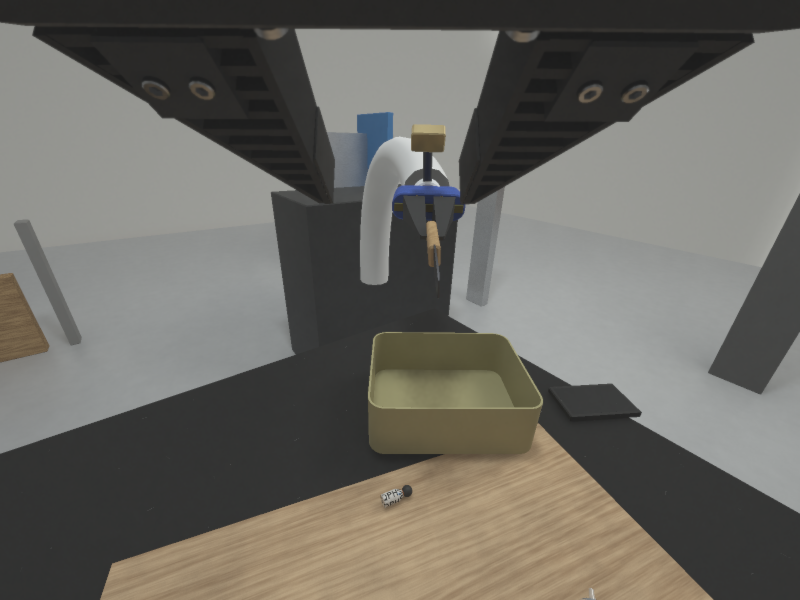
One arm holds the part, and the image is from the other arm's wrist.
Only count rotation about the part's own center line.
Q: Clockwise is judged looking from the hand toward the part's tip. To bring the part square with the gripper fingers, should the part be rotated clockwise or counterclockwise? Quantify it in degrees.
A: 4° counterclockwise

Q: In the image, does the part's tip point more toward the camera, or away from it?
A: toward
